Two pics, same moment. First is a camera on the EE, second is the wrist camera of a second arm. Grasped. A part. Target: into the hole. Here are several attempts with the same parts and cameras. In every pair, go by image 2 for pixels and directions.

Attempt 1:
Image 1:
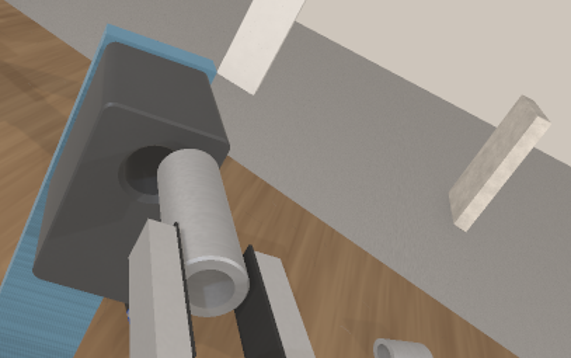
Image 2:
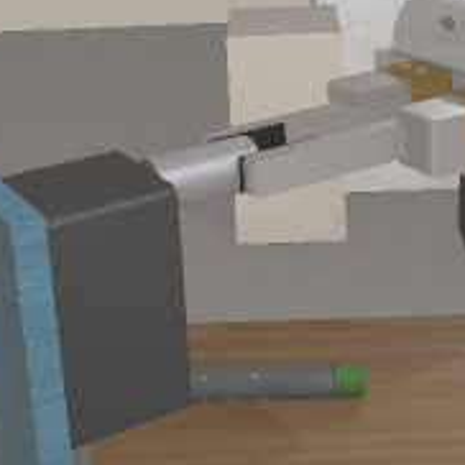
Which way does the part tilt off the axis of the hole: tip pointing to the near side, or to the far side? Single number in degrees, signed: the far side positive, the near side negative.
0
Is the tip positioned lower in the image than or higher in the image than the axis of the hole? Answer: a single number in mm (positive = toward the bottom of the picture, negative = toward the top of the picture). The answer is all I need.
-8.4
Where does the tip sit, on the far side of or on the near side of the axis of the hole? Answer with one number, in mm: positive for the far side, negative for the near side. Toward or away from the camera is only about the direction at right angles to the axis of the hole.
2.7
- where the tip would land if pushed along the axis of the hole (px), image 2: (133, 191)

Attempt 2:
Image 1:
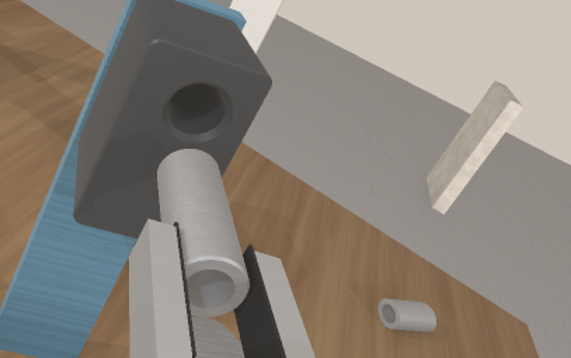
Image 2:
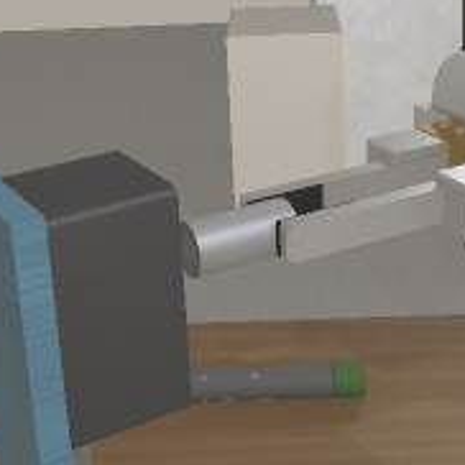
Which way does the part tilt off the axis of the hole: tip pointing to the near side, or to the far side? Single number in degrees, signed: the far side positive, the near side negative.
2
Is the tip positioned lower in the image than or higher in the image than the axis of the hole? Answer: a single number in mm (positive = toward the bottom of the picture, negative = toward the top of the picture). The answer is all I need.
9.7
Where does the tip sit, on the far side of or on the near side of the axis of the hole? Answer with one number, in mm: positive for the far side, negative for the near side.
4.6
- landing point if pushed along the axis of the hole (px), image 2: (149, 260)

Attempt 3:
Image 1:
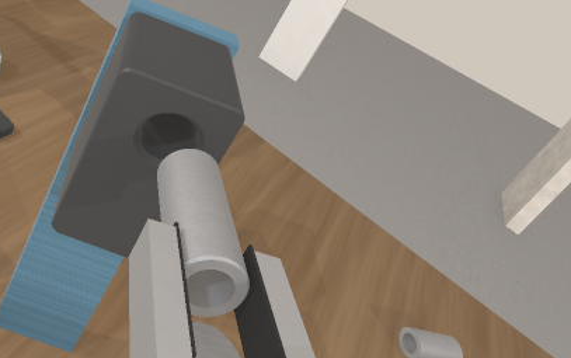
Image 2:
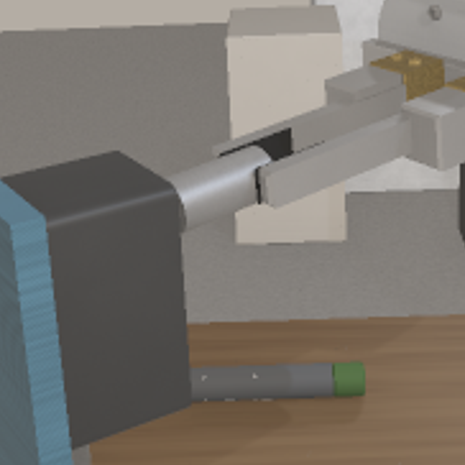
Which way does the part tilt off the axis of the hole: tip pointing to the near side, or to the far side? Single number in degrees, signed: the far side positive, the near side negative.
-2
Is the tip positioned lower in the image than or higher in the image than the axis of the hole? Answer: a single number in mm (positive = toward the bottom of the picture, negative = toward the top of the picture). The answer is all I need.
-2.2
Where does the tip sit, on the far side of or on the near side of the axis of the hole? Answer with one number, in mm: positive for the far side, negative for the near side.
4.7
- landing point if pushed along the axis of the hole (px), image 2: (137, 215)

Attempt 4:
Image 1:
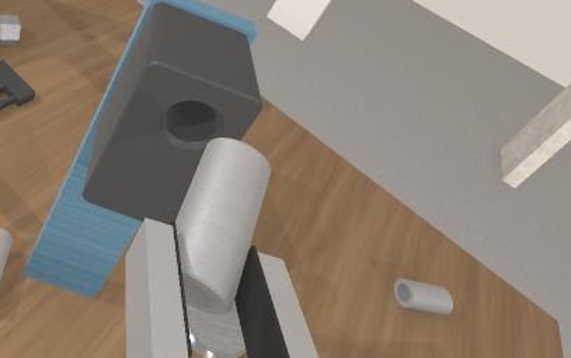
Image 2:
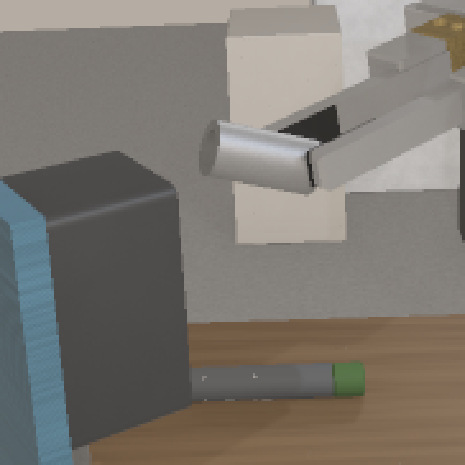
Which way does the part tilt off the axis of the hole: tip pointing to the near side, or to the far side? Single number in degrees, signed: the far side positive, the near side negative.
6
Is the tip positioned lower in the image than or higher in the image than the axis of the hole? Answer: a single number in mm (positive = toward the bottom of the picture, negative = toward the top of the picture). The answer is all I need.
-14.6
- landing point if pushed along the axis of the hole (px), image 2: (133, 166)
